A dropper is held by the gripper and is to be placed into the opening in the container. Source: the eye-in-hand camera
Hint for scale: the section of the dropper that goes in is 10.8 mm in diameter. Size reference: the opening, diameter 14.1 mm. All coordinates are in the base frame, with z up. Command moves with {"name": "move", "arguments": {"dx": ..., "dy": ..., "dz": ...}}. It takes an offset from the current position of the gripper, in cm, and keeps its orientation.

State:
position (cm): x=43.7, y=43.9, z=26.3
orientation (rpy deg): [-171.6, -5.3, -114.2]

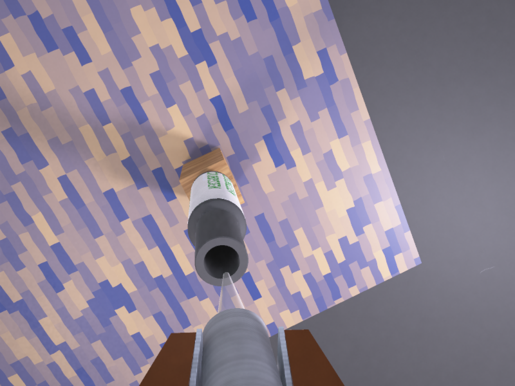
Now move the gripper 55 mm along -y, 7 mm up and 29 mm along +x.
{"name": "move", "arguments": {"dx": 2.9, "dy": -5.5, "dz": 0.7}}
